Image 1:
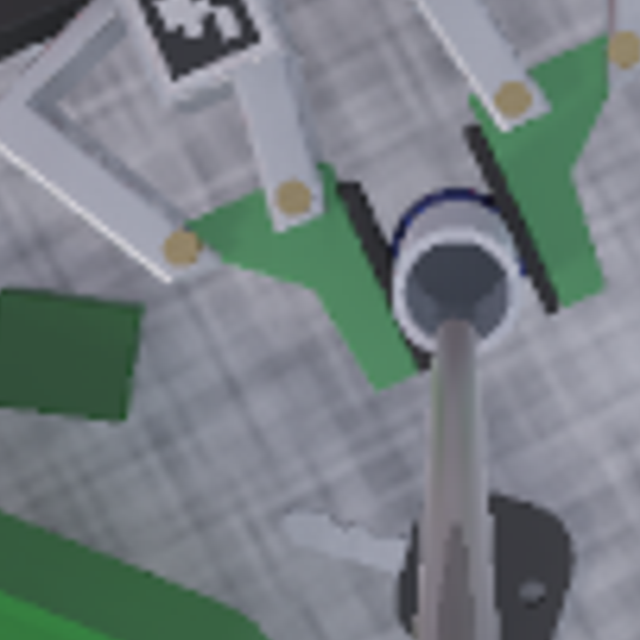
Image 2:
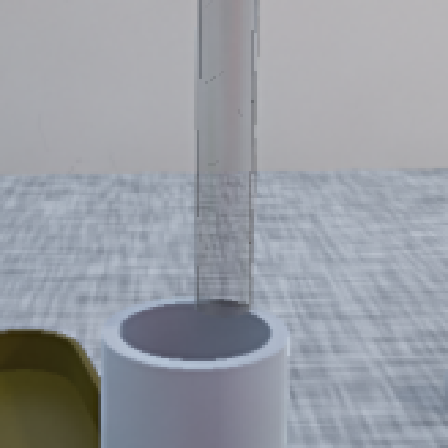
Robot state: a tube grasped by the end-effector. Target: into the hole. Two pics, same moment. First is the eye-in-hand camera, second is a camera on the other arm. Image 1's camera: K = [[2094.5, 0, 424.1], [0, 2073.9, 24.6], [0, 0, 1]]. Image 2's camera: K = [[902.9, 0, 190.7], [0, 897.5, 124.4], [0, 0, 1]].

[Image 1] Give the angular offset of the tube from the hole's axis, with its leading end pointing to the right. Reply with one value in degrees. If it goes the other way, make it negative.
0
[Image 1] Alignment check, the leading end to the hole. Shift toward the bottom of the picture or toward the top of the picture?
Up
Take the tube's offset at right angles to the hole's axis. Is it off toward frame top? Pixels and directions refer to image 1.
No
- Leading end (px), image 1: (455, 340)
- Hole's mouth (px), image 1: (457, 293)
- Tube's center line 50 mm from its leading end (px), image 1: (455, 435)
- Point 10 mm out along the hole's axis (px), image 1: (456, 306)
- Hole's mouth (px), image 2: (195, 329)
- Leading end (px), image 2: (223, 306)
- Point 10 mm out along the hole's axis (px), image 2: (196, 205)
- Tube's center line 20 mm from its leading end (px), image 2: (226, 68)
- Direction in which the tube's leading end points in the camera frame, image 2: [-0.01, 0.99, 0.15]
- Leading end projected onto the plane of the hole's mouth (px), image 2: (223, 308)
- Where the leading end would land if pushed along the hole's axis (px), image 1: (455, 340)
